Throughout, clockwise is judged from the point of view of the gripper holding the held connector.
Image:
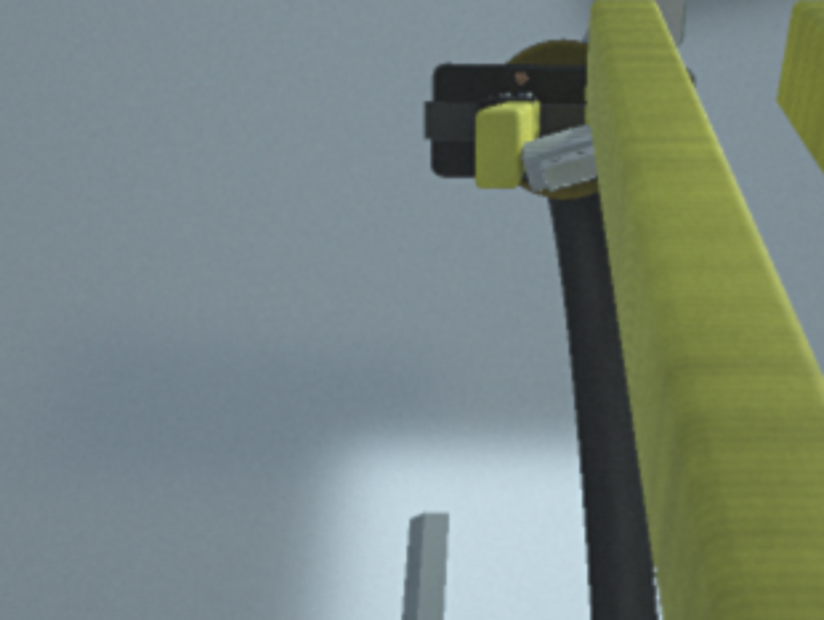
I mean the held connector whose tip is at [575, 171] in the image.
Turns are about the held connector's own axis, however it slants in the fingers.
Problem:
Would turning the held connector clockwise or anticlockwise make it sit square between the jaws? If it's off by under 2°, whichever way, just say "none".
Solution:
anticlockwise
